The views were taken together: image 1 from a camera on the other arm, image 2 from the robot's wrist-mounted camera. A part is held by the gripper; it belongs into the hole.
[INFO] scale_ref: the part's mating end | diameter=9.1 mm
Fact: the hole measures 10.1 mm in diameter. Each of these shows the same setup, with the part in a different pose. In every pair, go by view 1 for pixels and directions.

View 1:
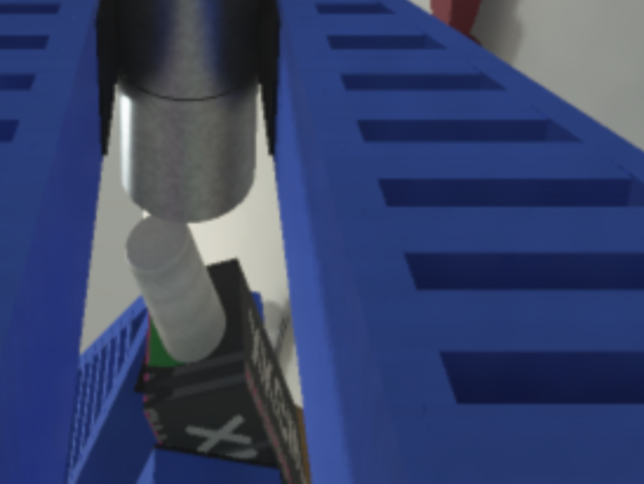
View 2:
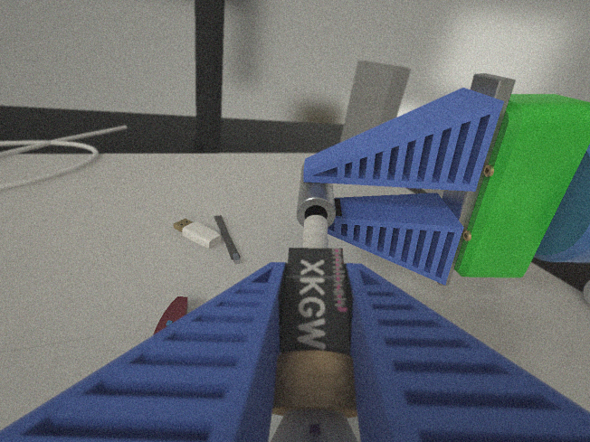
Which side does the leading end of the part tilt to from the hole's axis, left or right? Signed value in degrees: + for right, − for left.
-17.8
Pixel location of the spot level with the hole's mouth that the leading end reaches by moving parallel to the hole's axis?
[155, 168]

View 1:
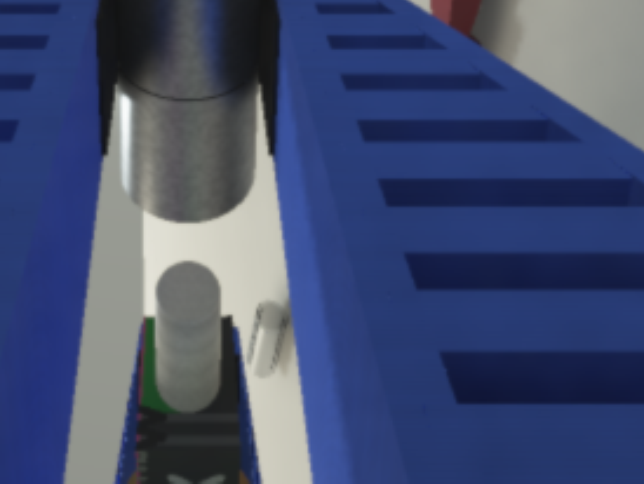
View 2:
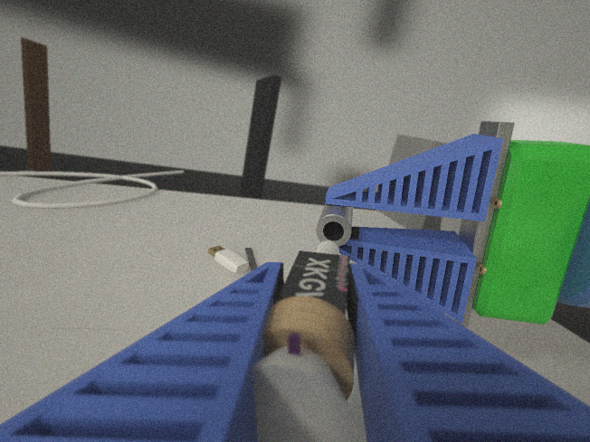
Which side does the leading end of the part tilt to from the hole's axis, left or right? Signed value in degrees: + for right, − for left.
-0.1
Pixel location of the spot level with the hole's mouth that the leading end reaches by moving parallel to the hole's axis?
[188, 167]
